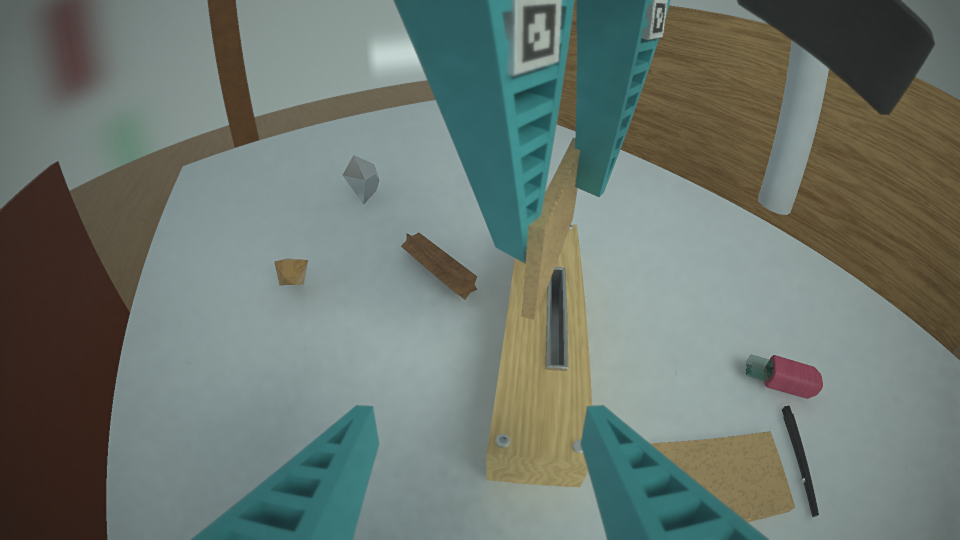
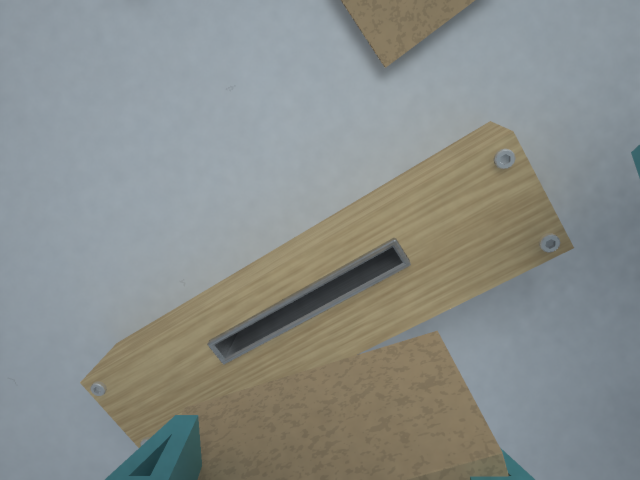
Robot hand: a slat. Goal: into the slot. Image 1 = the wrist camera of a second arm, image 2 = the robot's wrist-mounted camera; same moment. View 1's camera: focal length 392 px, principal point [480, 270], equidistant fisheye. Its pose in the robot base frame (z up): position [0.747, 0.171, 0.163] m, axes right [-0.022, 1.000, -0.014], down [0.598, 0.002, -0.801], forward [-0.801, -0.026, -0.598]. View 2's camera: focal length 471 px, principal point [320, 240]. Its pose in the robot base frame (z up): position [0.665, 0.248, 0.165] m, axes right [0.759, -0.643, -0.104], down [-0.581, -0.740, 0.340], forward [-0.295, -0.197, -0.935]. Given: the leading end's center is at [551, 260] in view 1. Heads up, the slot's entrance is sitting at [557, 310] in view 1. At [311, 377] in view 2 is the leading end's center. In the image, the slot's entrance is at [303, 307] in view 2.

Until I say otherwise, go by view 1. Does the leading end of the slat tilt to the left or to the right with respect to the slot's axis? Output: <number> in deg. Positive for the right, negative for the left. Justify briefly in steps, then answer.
Leading end at [551, 260]
30 mm back along its center line: [558, 205]
If it were straight, that would be at [557, 200]
The difference has a component of 1.6 px to the right
At about 2.48 px/mm, that's 1.6 / 2.48 = 0.6 mm
Its back end leans asin(0.6 / 30) = 1° that way, so its leading end points to the left
=> -1

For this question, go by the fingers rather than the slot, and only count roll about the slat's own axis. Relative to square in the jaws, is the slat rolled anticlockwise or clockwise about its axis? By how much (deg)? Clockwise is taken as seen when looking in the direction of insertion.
Anticlockwise, 19°

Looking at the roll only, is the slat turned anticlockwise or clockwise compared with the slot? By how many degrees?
Clockwise, 14°

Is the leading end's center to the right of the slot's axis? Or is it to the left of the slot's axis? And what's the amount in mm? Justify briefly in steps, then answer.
Leading end at [551, 260], slot at [557, 310]
Gap along the axis ≈ 32.4 mm
Pushed straight in, it lands at [544, 314]
Its miss has a component of 12.1 px to the left
Scale that way ≈ 1.98 px/mm
Offset = 12.1 / 1.98 = 6.1 mm
=> Left, 6.1 mm

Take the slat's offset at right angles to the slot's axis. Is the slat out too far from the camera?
No

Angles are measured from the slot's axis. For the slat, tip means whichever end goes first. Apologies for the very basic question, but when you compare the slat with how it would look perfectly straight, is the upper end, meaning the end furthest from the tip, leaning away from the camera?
No

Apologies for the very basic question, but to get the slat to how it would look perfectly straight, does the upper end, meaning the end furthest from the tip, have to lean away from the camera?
Yes
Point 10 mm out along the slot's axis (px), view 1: [559, 294]
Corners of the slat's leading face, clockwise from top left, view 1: [563, 216], [573, 218], [534, 320], [521, 316]
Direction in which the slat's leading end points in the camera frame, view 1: [0.02, 0.72, 0.70]
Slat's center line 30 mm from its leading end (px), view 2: [308, 459]
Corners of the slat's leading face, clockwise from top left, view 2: [184, 406], [437, 330], [442, 347], [192, 423]
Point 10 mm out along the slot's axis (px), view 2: [298, 322]
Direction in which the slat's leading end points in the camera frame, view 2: [0.00, -0.26, 0.96]
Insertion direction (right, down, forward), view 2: [0.10, -0.34, 0.93]
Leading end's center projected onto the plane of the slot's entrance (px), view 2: [323, 317]

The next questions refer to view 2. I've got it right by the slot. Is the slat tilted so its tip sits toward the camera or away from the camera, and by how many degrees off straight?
Tip away from the camera, 6°
